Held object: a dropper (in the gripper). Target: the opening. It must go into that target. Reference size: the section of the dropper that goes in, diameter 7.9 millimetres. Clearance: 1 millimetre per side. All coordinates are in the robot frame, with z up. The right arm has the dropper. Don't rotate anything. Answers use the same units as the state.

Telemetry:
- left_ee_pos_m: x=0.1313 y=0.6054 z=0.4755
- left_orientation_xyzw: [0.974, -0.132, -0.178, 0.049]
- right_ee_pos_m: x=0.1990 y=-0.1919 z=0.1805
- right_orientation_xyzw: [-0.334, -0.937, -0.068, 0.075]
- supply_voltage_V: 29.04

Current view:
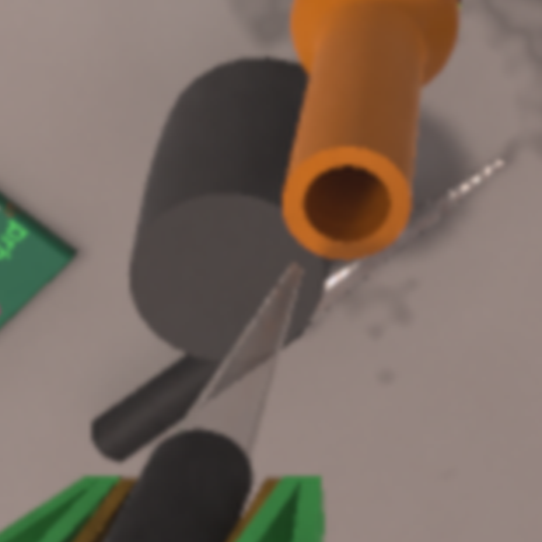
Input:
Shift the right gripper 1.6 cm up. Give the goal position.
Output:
x=0.1990 y=-0.1919 z=0.1965

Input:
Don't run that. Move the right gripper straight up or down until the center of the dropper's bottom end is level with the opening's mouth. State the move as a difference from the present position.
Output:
x=0.0000 y=0.0000 z=-0.0065
